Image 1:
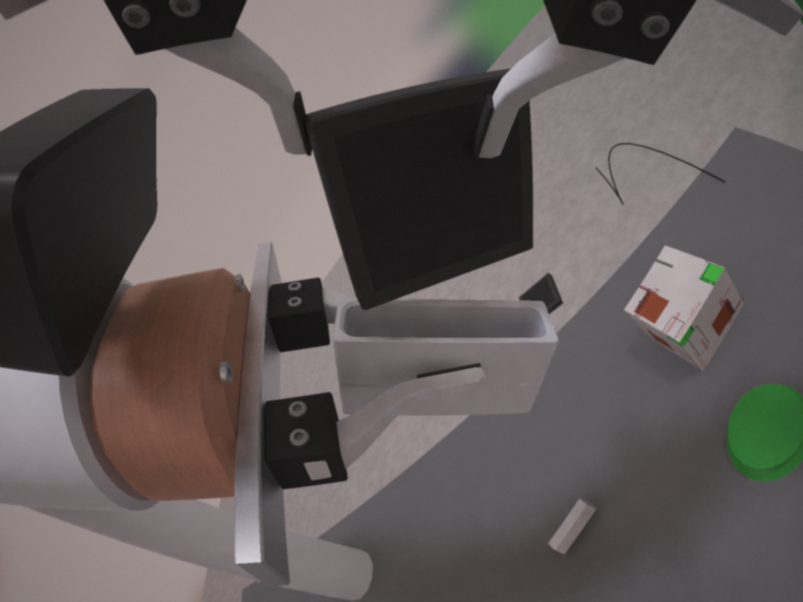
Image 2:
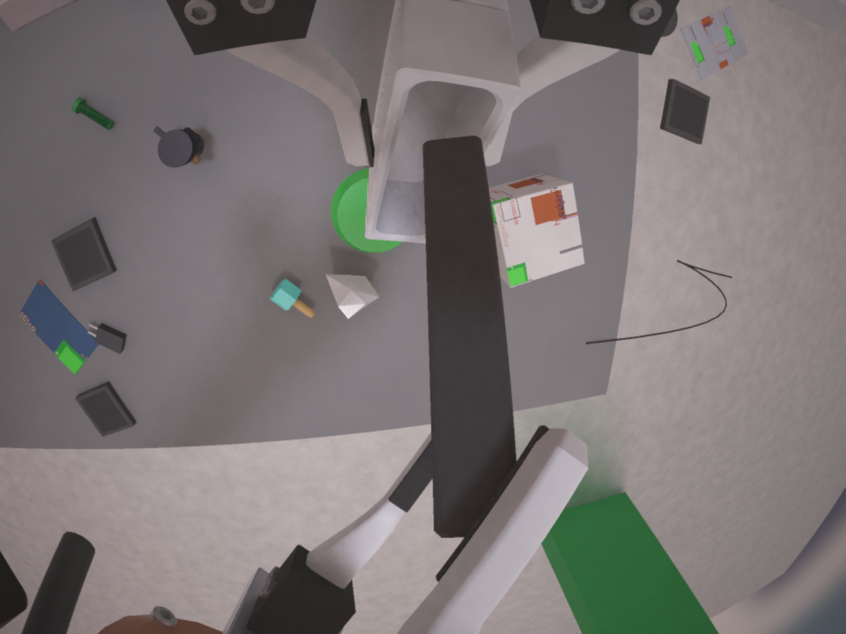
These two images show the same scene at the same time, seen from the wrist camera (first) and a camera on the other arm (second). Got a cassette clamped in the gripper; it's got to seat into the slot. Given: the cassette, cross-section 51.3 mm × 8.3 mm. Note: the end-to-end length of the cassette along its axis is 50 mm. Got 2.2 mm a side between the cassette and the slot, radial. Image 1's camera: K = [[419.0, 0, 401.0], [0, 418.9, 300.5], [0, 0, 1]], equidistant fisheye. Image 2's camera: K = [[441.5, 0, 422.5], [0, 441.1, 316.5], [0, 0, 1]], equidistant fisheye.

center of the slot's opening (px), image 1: [447, 318]
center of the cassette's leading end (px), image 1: [448, 271]
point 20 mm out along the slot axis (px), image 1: [455, 256]
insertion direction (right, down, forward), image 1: [-0.03, 0.77, 0.63]
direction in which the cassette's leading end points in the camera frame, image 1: [0.17, 0.76, 0.63]
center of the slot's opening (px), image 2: [420, 184]
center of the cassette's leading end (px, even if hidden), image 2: [464, 235]
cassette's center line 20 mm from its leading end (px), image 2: [472, 336]
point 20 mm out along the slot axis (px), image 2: [419, 284]
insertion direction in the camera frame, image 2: [0.01, -0.98, 0.21]
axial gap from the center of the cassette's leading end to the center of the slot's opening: 10 mm
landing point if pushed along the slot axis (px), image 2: [463, 189]
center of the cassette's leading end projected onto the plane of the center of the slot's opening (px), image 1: [444, 299]
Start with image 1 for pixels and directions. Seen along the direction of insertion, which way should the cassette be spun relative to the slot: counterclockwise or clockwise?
It should be spun clockwise.
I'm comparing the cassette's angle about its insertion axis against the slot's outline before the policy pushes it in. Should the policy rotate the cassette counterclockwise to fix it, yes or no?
No.
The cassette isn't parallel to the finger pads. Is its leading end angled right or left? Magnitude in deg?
11° right
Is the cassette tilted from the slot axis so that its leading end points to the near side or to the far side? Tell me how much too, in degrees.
2° to the far side
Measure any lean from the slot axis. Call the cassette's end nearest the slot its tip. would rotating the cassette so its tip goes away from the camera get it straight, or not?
no
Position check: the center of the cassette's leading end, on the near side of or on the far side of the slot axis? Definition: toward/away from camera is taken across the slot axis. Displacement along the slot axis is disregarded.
far side
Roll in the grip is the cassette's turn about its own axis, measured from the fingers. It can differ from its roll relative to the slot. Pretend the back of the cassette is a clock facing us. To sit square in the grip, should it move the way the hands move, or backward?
It should move the way the hands move, 20°.
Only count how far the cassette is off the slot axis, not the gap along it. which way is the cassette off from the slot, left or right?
left
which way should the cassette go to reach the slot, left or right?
right
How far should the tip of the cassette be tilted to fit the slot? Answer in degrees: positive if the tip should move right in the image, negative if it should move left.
-11°
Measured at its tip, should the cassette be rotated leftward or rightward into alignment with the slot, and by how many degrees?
Leftward, 11°
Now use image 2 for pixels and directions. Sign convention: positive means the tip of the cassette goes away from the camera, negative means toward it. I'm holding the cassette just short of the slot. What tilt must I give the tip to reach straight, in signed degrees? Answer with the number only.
-11
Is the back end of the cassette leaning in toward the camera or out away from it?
toward
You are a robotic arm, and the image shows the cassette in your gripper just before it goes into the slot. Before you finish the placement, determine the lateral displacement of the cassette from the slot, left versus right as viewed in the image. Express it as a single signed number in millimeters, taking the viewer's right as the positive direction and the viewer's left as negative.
+8 mm
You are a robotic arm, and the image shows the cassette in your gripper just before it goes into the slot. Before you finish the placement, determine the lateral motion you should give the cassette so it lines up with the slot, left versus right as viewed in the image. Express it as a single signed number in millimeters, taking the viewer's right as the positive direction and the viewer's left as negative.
-8 mm
